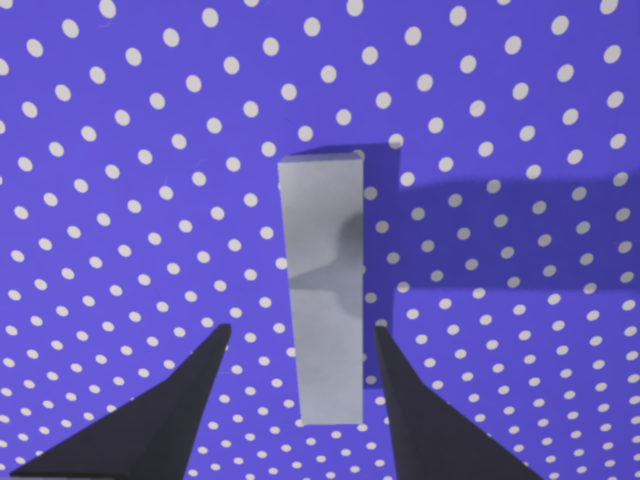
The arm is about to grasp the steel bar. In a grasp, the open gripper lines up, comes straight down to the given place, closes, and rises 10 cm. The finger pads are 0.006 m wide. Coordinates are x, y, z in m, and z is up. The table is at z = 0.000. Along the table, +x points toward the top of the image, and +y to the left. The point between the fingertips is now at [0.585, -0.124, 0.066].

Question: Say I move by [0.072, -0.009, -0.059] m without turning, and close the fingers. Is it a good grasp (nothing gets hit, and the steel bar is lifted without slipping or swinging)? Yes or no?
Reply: No

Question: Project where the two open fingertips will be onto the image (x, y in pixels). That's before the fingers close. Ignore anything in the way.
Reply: [264, 154] and [383, 155]

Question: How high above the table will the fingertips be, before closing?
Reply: 0.007 m

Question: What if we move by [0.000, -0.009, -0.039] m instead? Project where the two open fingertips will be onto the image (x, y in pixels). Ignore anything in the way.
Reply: [265, 286] and [380, 287]

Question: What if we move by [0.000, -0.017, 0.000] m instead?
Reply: [268, 328] and [411, 330]

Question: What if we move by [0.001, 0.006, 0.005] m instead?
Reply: [213, 333] and [360, 335]

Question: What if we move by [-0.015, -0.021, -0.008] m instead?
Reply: [281, 342] and [412, 344]

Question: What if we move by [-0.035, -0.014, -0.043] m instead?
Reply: [277, 332] and [382, 333]

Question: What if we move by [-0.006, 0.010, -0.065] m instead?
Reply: [244, 274] and [344, 275]

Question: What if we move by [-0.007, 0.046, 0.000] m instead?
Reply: [136, 339] and [275, 341]

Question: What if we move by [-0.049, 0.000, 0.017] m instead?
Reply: [232, 435] and [372, 437]
